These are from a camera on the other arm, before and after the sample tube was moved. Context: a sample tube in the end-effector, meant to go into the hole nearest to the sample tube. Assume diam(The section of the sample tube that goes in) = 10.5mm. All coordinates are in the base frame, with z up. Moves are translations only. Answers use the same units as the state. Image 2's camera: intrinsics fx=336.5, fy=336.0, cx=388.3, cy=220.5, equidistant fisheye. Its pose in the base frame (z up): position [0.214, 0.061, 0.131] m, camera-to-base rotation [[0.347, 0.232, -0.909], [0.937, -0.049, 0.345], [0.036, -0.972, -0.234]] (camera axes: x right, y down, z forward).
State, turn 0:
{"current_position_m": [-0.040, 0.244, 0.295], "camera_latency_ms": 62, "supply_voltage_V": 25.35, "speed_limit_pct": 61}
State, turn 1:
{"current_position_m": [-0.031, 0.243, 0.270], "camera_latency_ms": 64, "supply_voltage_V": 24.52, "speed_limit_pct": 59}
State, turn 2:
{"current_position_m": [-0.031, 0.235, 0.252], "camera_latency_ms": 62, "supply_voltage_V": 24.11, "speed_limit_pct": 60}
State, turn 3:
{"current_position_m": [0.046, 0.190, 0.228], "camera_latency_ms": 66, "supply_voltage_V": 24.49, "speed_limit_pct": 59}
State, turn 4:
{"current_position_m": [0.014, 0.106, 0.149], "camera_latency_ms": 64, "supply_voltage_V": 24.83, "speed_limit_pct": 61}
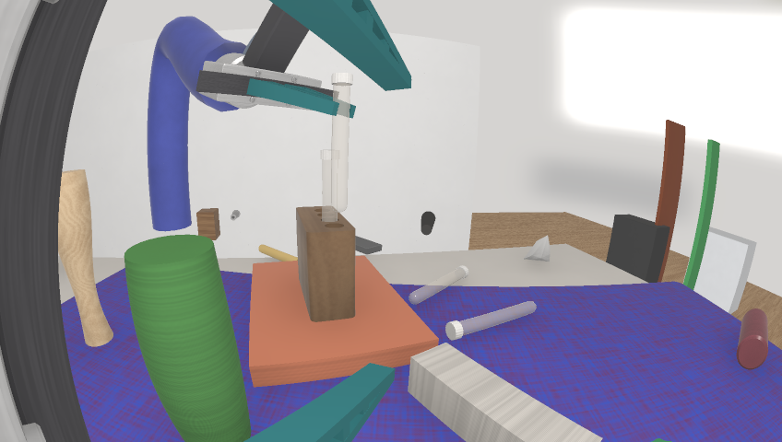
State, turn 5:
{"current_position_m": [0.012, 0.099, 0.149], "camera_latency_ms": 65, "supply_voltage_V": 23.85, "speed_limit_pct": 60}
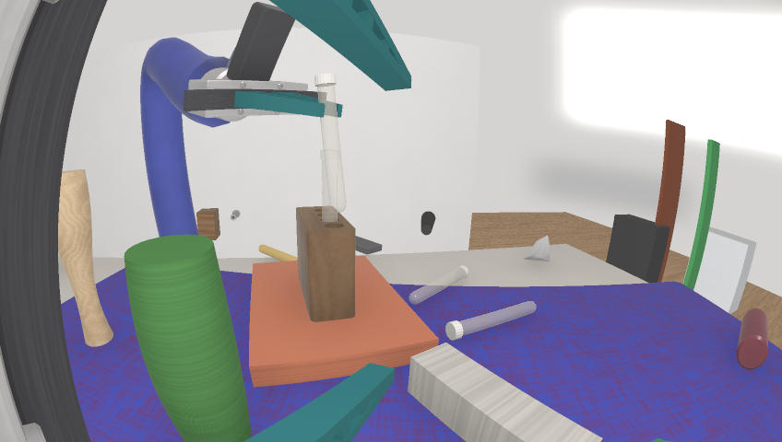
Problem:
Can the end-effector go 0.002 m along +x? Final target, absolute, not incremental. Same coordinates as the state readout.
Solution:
[0.014, 0.099, 0.149]
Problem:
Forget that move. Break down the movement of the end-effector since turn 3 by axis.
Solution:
[-0.034, -0.091, -0.079]
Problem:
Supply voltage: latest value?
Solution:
23.85 V
